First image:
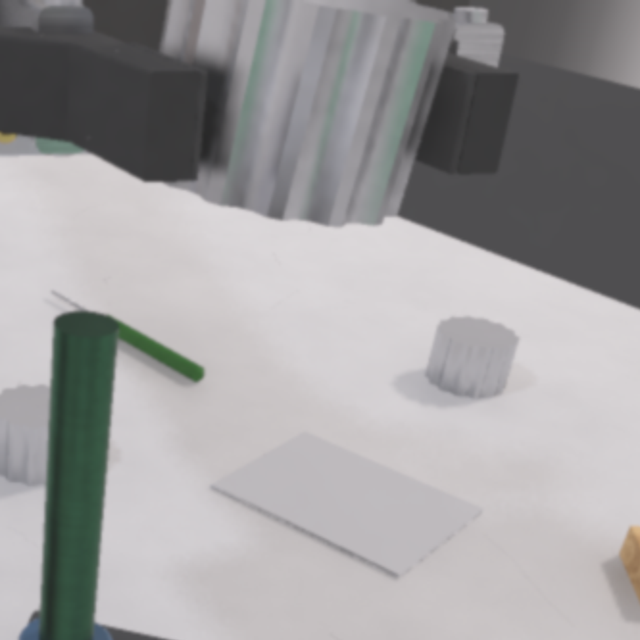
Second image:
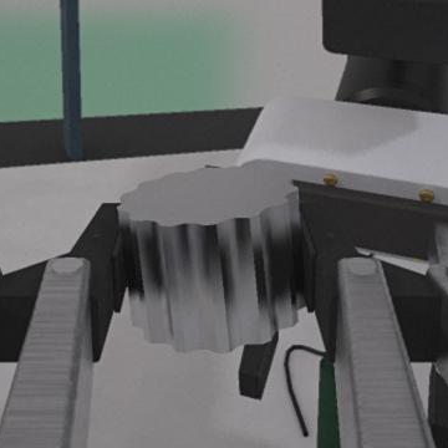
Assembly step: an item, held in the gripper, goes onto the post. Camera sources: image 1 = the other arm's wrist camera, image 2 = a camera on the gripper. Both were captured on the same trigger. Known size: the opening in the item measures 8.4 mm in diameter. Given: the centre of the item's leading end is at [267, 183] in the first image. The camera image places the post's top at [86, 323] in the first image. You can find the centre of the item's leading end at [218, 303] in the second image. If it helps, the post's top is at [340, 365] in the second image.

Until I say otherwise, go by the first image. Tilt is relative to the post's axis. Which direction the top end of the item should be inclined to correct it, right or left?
It should be inclined to the left.

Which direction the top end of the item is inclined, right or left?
It is inclined to the right.

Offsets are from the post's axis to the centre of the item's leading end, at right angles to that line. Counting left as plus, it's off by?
-20 mm

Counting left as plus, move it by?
20 mm

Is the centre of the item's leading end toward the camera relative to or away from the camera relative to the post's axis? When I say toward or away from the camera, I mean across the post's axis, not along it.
away

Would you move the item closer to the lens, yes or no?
Yes

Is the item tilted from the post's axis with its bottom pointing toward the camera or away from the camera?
toward

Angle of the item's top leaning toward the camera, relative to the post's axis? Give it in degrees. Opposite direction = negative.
-3
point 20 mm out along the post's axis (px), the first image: [97, 156]
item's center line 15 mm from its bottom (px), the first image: [298, 53]
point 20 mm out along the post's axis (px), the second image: [344, 269]
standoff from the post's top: 15 mm
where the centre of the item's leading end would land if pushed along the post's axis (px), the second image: [218, 377]
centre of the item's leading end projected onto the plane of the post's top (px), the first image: [250, 298]

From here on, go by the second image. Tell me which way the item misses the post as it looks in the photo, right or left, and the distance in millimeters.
Left, 23 millimeters

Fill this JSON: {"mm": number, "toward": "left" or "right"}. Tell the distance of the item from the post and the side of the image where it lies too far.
{"mm": 23, "toward": "left"}

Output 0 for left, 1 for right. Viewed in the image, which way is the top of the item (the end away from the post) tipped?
0

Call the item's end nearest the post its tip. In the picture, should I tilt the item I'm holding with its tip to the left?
Yes
